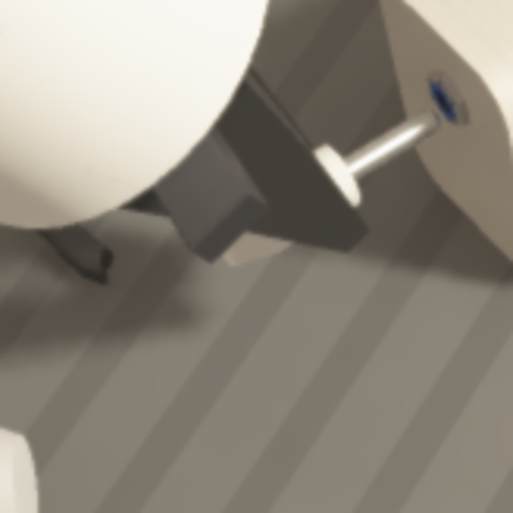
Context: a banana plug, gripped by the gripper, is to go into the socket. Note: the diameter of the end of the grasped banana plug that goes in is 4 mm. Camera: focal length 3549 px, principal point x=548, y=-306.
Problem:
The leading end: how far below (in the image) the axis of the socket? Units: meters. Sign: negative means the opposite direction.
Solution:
0.0016

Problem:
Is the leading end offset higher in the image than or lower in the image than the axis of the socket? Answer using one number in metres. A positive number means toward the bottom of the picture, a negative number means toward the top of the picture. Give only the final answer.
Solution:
0.0016

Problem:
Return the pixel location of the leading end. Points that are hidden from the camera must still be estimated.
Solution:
x=435, y=117

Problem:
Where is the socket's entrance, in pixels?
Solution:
x=442, y=101

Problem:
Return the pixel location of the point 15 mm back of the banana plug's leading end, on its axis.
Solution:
x=357, y=165

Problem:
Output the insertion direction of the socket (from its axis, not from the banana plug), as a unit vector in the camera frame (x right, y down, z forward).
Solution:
[0.81, -0.45, 0.37]

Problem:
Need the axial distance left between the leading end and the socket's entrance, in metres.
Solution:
0.0023 m

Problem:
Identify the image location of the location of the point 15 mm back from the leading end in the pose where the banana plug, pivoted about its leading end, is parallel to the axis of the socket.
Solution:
x=357, y=165

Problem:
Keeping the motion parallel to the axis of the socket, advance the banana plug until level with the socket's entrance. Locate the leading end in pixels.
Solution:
x=447, y=110

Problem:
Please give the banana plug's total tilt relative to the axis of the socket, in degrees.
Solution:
0.5°
